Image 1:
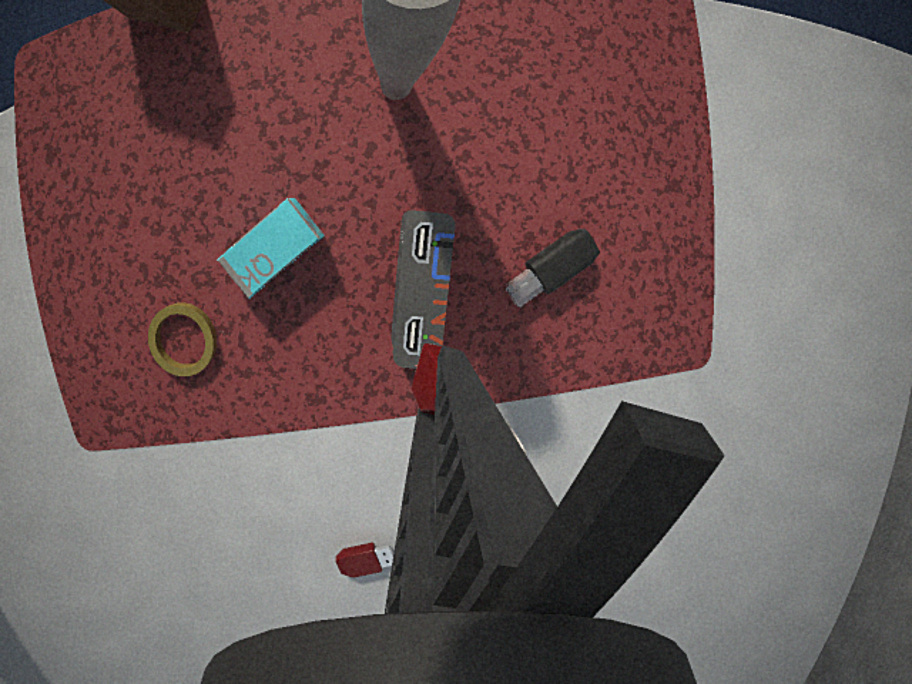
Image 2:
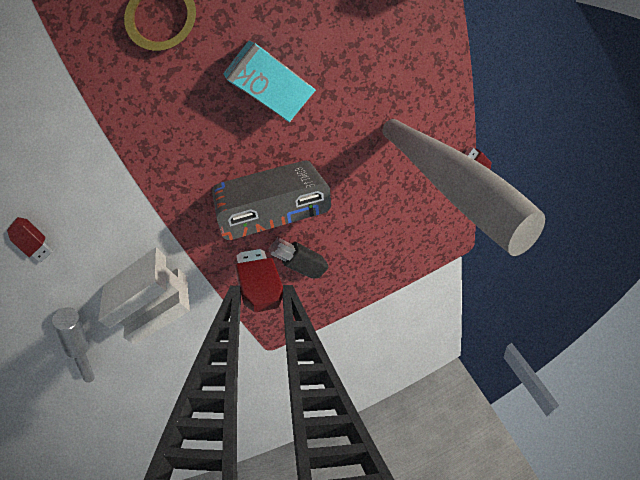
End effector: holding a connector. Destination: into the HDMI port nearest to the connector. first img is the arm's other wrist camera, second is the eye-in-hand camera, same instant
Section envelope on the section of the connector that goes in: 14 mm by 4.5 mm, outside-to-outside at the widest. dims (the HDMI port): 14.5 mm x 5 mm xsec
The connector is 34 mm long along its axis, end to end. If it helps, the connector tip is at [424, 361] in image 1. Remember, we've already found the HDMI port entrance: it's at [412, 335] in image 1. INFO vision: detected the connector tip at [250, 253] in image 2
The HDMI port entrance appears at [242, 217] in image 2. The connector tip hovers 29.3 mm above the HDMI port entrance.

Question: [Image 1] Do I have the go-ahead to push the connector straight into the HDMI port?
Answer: No. Tilt the connector's back end 5 deg left, pivoting on its tip. Twist it 10 deg counterclockwise, as seen from its back end. Shift the connector 1.7 mm left and 2.4 mm towards the camera. Then guide it straight in.
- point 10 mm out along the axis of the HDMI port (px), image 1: [414, 342]
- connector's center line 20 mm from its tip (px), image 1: [435, 380]
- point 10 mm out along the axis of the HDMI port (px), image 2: [245, 227]
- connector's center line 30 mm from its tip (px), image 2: [264, 300]
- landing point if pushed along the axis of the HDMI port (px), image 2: [241, 221]
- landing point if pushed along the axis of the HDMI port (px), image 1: [418, 339]
